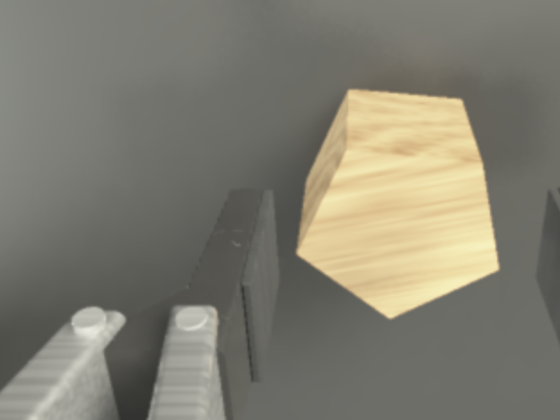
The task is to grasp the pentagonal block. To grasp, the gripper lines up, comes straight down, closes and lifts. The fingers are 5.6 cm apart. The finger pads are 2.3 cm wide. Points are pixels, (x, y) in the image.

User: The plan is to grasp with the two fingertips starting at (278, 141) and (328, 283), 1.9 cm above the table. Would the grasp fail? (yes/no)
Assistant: yes
